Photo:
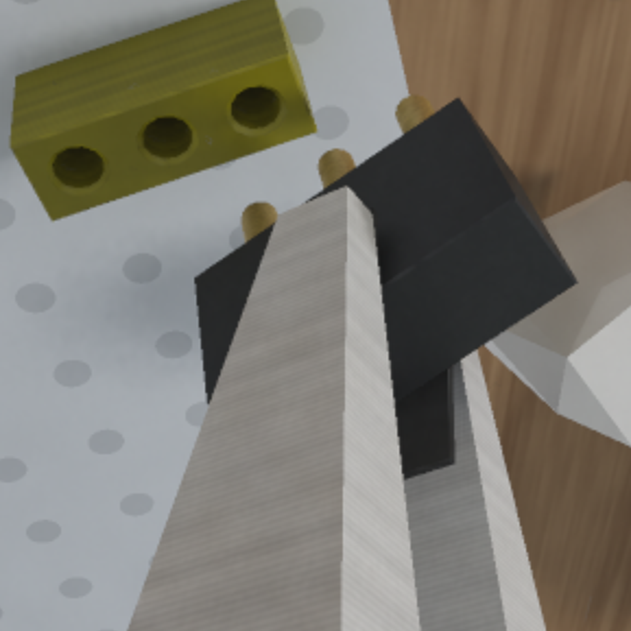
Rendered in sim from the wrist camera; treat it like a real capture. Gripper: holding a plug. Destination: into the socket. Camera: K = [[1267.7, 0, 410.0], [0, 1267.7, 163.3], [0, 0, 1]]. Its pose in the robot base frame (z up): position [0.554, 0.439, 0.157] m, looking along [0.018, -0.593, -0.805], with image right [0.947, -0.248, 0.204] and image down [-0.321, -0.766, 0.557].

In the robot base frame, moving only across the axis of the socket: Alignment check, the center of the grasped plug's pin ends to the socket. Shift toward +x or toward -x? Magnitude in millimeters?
-x, 19.5 mm
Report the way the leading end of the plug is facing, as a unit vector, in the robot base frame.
[-0.03, -0.12, -0.99]
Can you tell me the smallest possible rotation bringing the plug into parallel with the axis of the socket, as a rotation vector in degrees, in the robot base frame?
[7, -2, 0]
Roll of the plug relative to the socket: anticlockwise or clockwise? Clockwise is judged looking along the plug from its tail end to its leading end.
anticlockwise
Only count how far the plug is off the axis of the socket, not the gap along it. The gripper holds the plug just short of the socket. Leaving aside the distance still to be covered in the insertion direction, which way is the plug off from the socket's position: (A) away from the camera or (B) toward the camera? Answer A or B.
A
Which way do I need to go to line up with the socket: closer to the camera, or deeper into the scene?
Closer to the camera.
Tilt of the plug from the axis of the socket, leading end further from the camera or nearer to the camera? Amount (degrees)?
further, 7 degrees
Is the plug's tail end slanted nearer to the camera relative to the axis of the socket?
yes
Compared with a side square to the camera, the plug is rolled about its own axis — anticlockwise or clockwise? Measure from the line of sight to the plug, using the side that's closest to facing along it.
anticlockwise
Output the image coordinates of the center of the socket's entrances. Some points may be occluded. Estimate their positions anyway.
(167, 140)
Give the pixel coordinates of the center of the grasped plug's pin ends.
(336, 165)
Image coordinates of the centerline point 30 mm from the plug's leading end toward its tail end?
(378, 293)
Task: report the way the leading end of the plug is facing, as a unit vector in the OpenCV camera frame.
[-0.20, -0.46, 0.87]
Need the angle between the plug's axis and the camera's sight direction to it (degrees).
29 degrees
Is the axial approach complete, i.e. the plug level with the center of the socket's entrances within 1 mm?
no
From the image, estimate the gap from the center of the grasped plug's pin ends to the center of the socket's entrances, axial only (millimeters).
7.2 mm
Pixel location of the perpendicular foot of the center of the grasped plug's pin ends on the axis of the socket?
(170, 172)
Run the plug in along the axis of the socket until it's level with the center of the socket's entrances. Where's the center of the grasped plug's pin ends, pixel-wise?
(327, 134)
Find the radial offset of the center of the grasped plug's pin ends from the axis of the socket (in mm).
20.7 mm
